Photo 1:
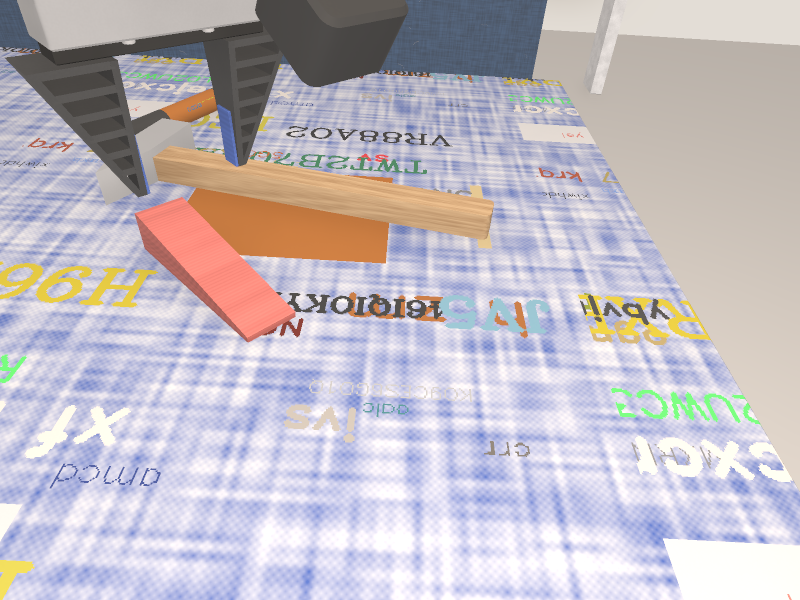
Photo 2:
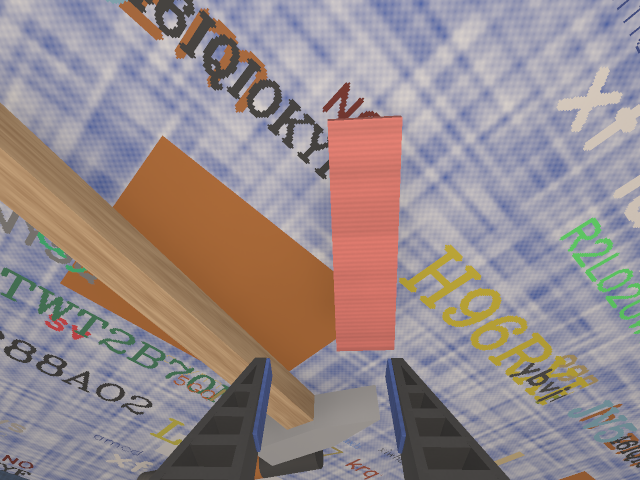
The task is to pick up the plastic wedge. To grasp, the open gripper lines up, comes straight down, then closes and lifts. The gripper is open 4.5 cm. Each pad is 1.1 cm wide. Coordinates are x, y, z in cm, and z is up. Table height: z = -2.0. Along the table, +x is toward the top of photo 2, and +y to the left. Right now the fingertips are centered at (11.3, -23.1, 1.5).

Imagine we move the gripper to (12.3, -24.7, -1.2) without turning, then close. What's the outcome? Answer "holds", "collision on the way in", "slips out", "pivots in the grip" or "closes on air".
holds

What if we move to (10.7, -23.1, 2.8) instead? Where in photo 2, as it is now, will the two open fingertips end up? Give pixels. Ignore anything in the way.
(267, 407) and (389, 407)

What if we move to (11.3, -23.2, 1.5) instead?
(273, 366) and (388, 367)

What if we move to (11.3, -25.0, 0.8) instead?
(319, 352) and (429, 352)

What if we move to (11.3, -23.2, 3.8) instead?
(263, 426) and (398, 427)

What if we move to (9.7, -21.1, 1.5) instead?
(225, 391) and (332, 391)
